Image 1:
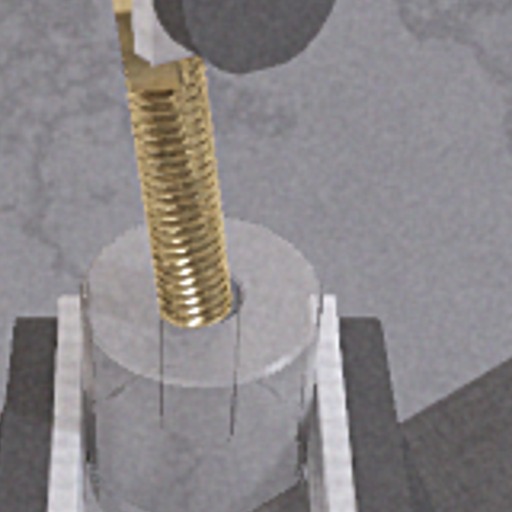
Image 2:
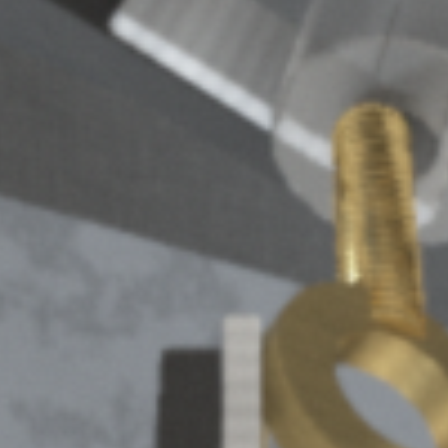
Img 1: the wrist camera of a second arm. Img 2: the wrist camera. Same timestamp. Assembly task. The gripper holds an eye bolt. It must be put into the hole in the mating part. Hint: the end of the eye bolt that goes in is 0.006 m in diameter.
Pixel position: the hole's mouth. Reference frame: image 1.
(201, 292)
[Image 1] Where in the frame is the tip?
(196, 308)
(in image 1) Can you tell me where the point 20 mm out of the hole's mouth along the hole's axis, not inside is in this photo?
(207, 95)
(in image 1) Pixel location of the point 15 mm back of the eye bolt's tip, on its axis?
(174, 143)
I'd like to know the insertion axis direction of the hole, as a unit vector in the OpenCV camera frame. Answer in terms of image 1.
[0.00, 0.71, 0.70]
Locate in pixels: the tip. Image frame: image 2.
(370, 133)
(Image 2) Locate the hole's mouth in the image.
(395, 148)
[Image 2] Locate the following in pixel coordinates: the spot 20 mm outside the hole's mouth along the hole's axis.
(346, 322)
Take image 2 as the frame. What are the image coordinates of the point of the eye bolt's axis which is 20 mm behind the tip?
(380, 307)
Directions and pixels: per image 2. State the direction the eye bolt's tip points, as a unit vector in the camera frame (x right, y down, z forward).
[0.00, -0.65, 0.76]
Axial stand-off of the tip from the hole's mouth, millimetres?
0.7 mm
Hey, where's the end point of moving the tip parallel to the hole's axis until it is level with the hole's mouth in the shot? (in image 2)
(371, 128)
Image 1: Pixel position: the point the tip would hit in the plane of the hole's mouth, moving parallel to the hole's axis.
(196, 314)
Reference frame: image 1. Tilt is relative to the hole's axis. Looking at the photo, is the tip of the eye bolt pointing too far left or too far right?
It's pointing too far right.
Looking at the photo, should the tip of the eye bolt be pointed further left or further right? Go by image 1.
It should be pointed further left.
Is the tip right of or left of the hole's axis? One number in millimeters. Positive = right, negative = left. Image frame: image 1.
-0.4
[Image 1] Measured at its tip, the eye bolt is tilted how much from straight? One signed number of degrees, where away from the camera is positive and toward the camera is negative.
-10°
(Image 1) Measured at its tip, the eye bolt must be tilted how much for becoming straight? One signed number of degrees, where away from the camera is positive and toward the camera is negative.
+10°
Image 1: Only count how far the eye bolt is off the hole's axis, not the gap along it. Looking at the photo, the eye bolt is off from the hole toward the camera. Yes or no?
Yes
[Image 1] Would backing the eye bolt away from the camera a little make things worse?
No
